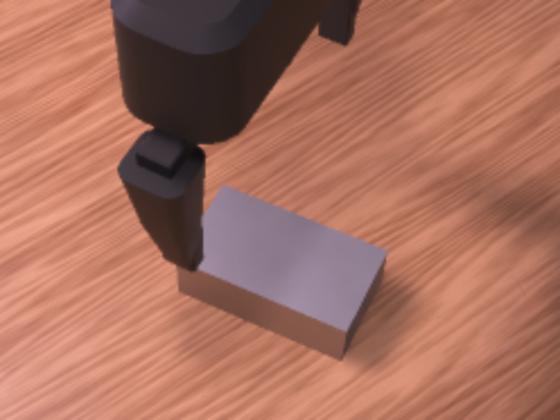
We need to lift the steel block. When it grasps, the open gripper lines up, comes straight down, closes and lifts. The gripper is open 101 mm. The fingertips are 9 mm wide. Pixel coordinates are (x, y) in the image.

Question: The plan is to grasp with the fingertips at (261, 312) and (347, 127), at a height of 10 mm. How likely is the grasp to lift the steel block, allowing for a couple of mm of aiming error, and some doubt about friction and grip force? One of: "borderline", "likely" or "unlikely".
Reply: borderline
